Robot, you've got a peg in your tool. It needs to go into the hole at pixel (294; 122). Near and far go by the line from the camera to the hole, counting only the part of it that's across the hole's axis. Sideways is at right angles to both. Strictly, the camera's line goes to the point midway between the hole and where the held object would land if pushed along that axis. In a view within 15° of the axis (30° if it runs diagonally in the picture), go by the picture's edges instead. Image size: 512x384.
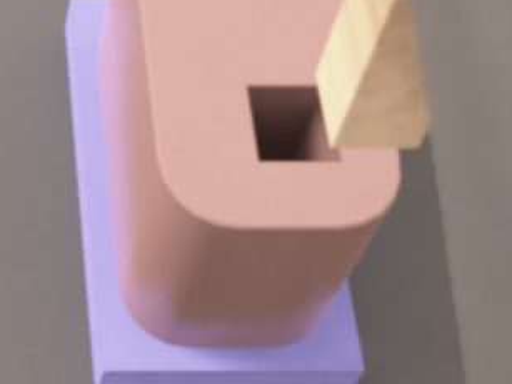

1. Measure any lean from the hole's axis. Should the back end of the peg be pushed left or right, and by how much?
Right, 2°
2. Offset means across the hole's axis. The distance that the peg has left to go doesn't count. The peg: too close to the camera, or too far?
Too close
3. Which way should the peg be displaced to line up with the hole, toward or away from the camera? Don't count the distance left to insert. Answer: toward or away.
away
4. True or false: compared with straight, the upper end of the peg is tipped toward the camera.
False
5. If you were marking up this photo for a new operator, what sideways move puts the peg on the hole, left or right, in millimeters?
Left, 6.4 mm
